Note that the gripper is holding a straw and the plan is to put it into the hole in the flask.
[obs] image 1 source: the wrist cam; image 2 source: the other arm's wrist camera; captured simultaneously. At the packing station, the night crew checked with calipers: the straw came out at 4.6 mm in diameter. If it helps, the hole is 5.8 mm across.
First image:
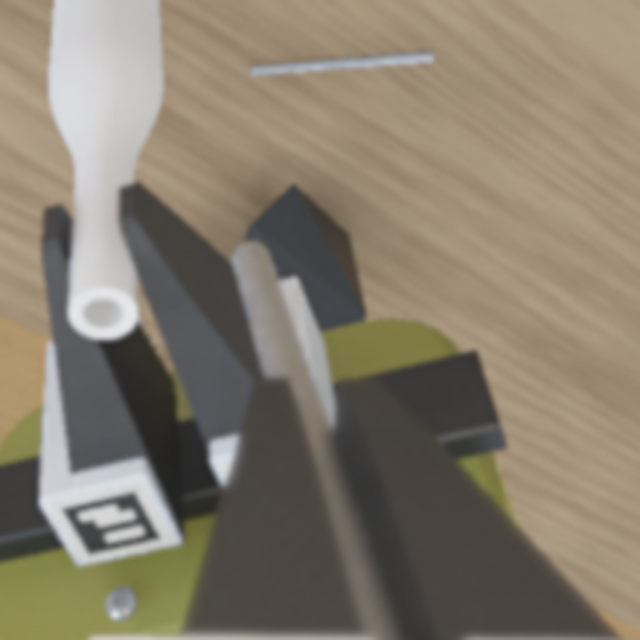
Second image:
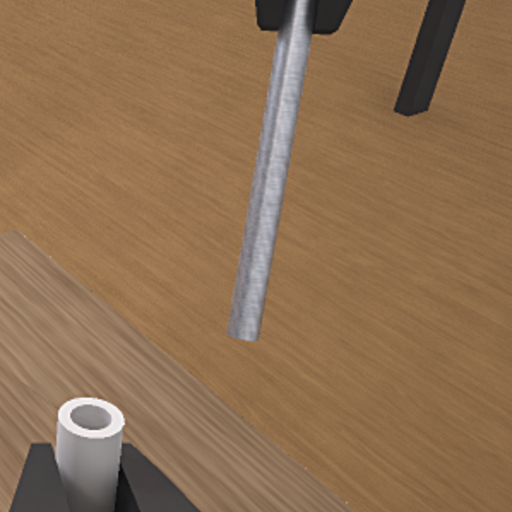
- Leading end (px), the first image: (251, 259)
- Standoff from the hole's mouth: 7.6 mm
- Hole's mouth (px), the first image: (103, 313)

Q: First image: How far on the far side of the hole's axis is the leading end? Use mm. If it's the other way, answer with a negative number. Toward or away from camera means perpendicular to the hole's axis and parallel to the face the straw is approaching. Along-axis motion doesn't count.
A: -15.5

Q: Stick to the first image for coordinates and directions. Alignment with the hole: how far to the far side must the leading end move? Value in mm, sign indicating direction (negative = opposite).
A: +15.5
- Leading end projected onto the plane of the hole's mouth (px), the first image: (246, 219)
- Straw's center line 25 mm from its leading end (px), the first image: (278, 344)

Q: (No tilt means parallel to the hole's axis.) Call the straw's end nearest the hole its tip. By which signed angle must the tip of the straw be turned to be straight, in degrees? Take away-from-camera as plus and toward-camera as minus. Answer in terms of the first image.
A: -21°

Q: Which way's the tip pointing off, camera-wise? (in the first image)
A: Away from the camera.
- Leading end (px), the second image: (242, 337)
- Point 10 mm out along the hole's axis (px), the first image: (102, 367)
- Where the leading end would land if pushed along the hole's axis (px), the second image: (234, 379)
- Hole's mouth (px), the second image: (91, 417)

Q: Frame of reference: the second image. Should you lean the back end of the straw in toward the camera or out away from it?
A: toward

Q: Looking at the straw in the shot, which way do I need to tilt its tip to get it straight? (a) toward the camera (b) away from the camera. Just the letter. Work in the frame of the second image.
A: b
